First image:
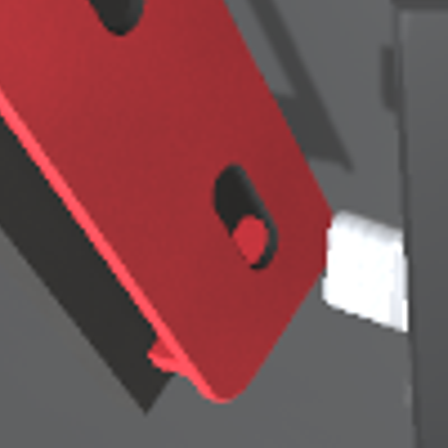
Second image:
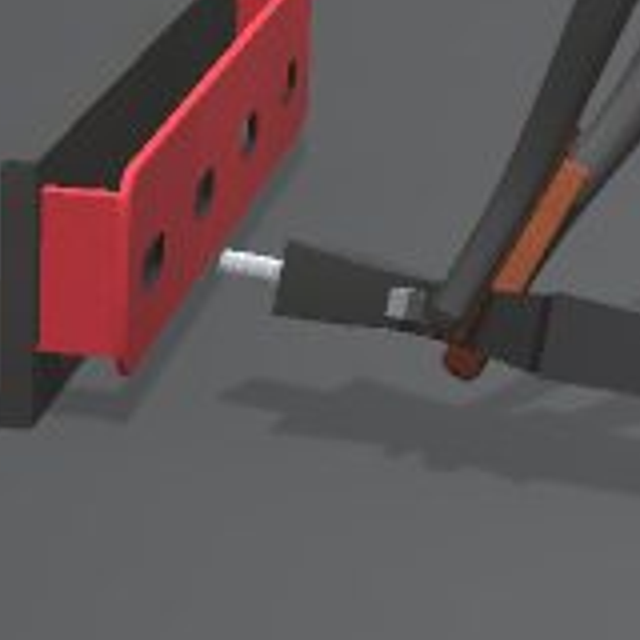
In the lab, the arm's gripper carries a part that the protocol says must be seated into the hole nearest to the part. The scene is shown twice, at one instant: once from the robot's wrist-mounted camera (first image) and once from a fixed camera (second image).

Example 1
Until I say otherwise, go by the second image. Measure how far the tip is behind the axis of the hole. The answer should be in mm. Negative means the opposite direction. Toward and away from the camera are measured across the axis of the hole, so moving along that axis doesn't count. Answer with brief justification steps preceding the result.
The second image: tip at (238, 265), hole at (153, 263)
The first image: tip at (333, 256), hole at (246, 218)
Let g be the gap along the axis, d the offset away from the second image's camera, and s the offset downward in the second image
s ≈ -0.7 mm
In the second image it looks 12.4 mm out along the axis: 0.98 g + 0.18 d = 12.4
In the first image it looks 2.3 mm across the axis (down is positive): -0.76 d - 0.65 s = 2.3
Solving: g = 13.1 mm, d = -2.4 mm
Answer: -2.4

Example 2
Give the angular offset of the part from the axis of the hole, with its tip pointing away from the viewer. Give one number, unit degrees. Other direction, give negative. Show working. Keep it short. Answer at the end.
If it were straight, the part would be seen about 81° from end-on
It's seen about 65° from end-on
Its tail end leans 81 - 65 = 16° toward the viewer, so its tip points away from the viewer
Answer: 16

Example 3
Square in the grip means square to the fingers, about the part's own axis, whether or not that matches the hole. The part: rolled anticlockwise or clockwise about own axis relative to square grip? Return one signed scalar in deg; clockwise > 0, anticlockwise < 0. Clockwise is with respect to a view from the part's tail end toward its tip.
-13

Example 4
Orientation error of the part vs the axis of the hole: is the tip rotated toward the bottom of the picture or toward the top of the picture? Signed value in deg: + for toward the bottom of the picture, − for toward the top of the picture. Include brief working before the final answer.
Tip at (238, 265)
50 mm back along its center line: (558, 335)
If it were straight, that would be at (583, 293)
The difference has a component of 43.6 px toward the bottom of the picture
At about 7.12 px/mm, that's 43.6 / 7.12 = 6.1 mm
Its tail end leans asin(6.1 / 50) = 7° that way, so its tip points toward the top of the picture
Answer: -7

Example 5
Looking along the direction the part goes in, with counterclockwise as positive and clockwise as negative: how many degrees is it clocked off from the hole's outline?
-17°

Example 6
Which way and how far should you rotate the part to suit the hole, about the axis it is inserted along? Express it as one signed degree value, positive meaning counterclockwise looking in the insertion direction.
+17°
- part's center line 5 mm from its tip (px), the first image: (371, 269)
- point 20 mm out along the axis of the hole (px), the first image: (381, 246)
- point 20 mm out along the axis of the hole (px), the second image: (287, 274)
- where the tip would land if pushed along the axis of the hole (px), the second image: (150, 258)
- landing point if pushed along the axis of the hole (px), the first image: (247, 237)

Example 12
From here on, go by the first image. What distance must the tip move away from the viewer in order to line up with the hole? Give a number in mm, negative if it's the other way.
-1.1

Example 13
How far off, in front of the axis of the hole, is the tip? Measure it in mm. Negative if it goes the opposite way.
-1.1
